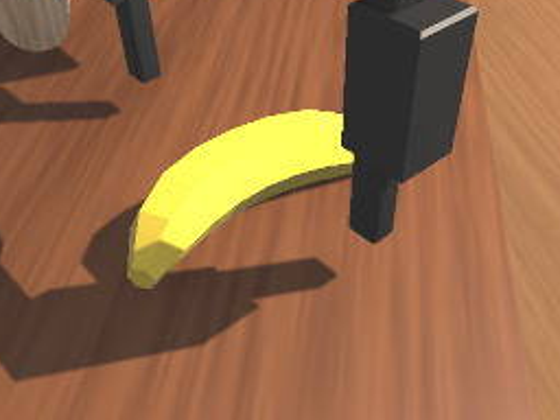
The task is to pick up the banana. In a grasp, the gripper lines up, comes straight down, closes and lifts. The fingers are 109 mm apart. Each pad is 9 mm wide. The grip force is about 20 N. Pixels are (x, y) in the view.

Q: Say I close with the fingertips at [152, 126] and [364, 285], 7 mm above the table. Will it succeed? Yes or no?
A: Yes
